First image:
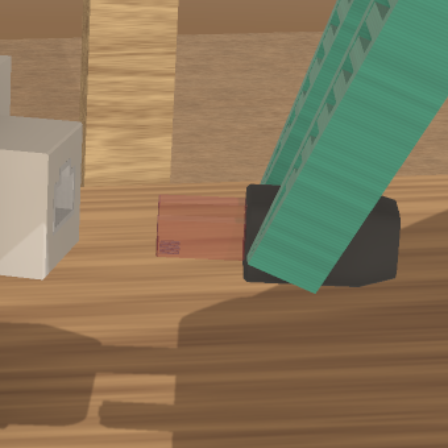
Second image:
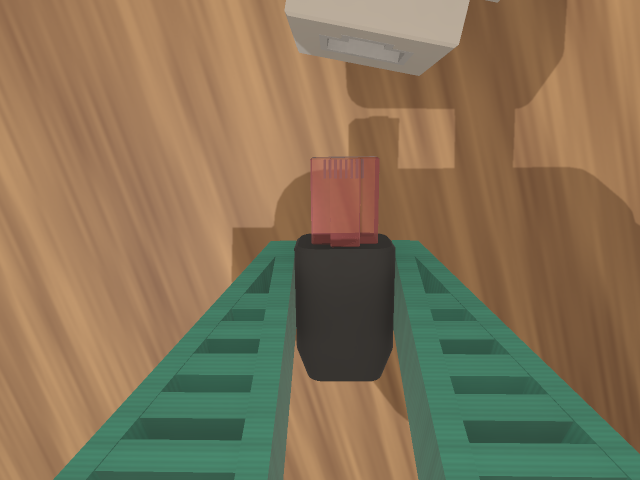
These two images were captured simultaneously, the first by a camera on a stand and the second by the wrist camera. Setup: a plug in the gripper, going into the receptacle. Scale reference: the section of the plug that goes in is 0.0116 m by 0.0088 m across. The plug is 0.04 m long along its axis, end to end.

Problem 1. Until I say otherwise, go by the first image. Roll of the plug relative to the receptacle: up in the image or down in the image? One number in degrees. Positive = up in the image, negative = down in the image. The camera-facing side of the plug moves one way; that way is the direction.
0

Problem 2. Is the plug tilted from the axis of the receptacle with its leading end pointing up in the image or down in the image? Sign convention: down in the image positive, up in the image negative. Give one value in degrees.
3

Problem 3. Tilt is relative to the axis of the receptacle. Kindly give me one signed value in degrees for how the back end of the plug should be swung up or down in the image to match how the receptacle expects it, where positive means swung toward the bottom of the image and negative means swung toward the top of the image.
+3°

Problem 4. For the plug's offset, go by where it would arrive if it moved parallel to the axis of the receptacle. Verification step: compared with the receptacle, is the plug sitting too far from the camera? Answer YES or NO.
YES

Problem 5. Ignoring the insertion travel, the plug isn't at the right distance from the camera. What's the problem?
It's too far from the camera.

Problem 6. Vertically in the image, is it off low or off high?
Low

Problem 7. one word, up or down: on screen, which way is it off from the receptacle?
down

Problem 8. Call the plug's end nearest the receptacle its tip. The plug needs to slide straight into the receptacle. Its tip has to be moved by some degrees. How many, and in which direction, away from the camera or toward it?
11 degrees, away from the camera.

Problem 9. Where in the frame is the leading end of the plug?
(157, 228)

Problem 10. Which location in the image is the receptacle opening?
(64, 199)

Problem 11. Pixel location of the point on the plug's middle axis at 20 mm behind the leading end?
(274, 233)

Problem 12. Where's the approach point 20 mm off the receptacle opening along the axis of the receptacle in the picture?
(176, 210)

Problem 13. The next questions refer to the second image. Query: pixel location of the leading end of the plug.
(344, 156)

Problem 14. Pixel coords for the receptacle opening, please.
(364, 50)

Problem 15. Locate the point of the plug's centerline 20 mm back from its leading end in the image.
(344, 266)

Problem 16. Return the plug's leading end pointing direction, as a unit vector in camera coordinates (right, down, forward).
[-0.01, -0.98, -0.21]

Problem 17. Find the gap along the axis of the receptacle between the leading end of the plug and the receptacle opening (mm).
16.8 mm

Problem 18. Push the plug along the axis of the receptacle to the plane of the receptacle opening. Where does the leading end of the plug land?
(364, 56)

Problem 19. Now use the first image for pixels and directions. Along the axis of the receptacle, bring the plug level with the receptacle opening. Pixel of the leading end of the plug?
(64, 219)
